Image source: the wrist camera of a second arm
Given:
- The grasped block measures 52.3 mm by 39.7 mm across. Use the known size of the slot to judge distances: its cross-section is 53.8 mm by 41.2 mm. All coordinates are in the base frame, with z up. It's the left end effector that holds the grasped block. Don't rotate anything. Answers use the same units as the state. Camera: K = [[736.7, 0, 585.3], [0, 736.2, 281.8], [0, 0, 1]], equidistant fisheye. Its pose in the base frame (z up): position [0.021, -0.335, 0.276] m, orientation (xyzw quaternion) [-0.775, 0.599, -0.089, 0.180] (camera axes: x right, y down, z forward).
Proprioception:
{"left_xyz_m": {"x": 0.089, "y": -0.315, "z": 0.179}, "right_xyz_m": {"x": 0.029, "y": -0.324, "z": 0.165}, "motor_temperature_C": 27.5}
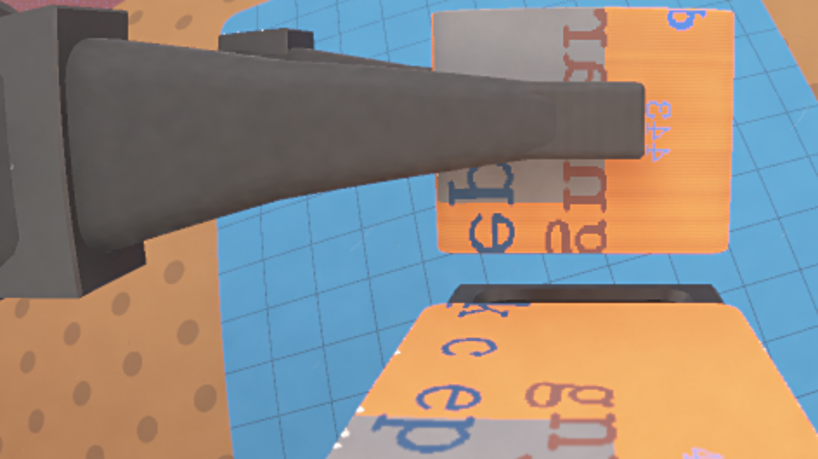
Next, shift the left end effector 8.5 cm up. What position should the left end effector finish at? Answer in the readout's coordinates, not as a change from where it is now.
{"x": 0.089, "y": -0.315, "z": 0.264}

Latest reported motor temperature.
27.5 C

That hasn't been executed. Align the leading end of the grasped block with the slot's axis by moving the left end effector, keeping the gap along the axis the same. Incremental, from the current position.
{"x": 0.002, "y": 0.001, "z": -0.003}
